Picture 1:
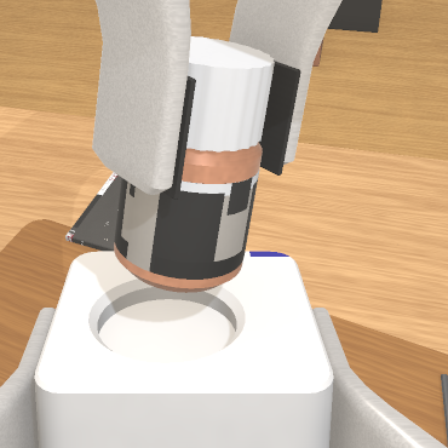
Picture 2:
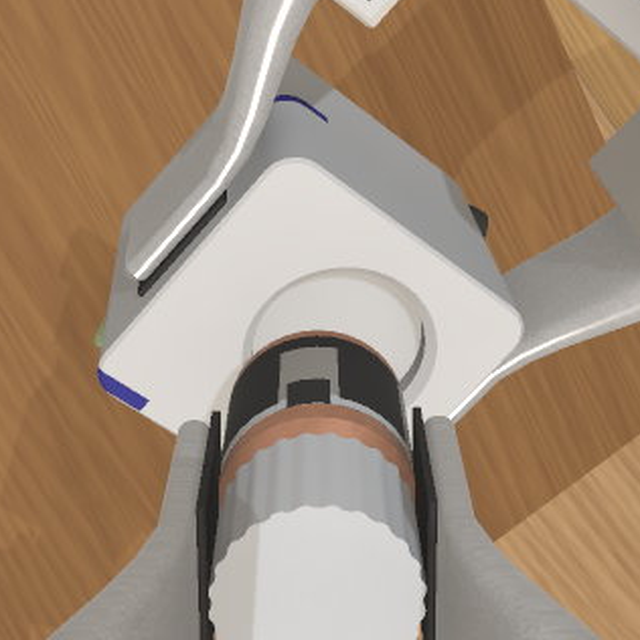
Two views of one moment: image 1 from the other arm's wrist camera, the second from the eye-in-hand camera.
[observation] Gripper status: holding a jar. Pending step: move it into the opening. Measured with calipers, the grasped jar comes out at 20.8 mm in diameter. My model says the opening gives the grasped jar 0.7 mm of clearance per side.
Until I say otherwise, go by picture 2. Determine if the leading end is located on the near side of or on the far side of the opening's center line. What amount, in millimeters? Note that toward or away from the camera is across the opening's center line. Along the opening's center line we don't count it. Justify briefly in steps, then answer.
Picture 2: leading end at [316, 402], opening at [340, 354]
Picture 1: leading end at [176, 263], opening at [167, 314]
Let g be the gap along the axis, d the offset away from picture 2's camera, and s the offset to the right in picture 2
s ≈ -3.8 mm
In picture 2 it looks 5.0 mm out along the axis: 0.56 g + 0.83 d + 0.02 s = 5.0
In picture 1 it looks 7.8 mm out along the axis: 0.85 g + 0.36 d - 0.38 s = 7.8
Solving: g = 6.8 mm, d = 1.5 mm
=> Far side, 1.5 mm

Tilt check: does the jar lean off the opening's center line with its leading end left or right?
Right

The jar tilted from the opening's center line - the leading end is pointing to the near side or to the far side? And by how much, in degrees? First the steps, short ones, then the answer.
Leading end at [316, 402]
30 mm back along its center line: [317, 563]
If it were straight, that would be at [343, 590]
The difference has a component of 29.8 px to the near side
At about 8.25 px/mm, that's 29.8 / 8.25 = 3.6 mm
Its back end leans asin(3.6 / 30) = 7° that way, so its leading end points to the far side
=> Far side, 7°
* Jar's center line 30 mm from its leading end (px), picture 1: [202, 85]
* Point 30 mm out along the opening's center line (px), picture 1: [165, 133]
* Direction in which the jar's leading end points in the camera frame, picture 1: [-0.13, 0.95, 0.28]
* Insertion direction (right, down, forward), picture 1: [0.00, 0.97, 0.25]
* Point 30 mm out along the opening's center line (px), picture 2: [371, 521]
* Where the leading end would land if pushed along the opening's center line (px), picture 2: [312, 369]
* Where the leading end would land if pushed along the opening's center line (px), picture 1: [176, 301]
